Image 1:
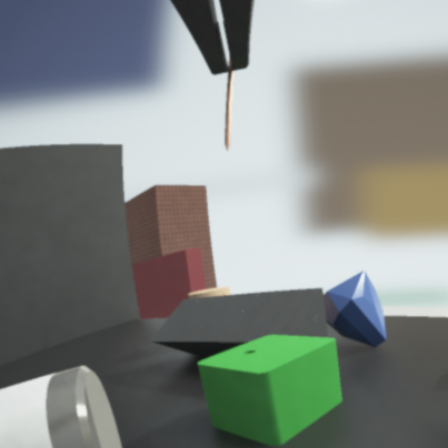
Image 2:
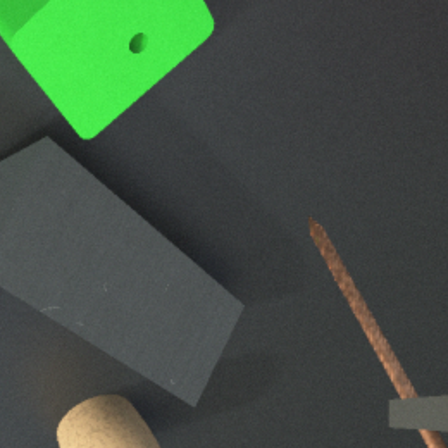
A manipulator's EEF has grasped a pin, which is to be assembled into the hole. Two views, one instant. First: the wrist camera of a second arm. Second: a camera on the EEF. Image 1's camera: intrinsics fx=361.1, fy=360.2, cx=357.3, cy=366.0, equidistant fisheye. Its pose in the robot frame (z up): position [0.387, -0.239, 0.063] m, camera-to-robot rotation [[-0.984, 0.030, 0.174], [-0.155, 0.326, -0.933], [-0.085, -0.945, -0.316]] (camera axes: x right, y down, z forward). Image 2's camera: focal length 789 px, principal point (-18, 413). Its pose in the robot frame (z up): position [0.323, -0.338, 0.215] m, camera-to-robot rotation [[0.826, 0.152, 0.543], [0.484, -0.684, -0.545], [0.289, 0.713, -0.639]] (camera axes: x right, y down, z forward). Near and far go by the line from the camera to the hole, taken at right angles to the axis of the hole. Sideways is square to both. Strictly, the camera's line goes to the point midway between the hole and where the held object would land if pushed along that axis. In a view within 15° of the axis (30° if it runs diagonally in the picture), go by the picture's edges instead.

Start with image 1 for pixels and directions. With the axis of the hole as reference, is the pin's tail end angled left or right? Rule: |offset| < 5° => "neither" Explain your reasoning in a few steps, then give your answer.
Tip at (227, 151)
30 mm back along its center line: (229, 94)
If it were straight, that would be at (224, 86)
The difference has a component of 4.3 px right
At about 2.45 px/mm, that's 4.3 / 2.45 = 1.8 mm
Its tail end leans asin(1.8 / 30) = 3° that way, so its tip points left
=> neither
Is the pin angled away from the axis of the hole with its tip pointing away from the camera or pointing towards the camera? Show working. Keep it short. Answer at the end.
If it were straight, the pin would be seen about 108° from end-on
It's seen about 120° from end-on
Its tail end leans 120 - 108 = 12° away from the camera, so its tip points towards the camera
=> Towards
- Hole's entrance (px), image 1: (249, 352)
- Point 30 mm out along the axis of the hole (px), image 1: (238, 277)
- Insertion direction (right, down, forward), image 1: [0.08, 0.94, 0.32]
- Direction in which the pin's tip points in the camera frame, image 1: [0.10, 0.99, 0.09]
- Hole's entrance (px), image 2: (138, 43)
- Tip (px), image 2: (308, 217)
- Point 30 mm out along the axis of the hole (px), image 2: (191, 96)
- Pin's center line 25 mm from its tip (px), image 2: (366, 319)
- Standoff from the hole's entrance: 81.0 mm
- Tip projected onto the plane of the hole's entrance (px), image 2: (136, 44)
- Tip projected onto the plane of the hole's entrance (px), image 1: (250, 351)
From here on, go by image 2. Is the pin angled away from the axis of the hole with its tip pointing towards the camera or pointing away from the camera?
Towards
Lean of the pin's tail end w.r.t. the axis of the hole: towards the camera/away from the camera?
Away
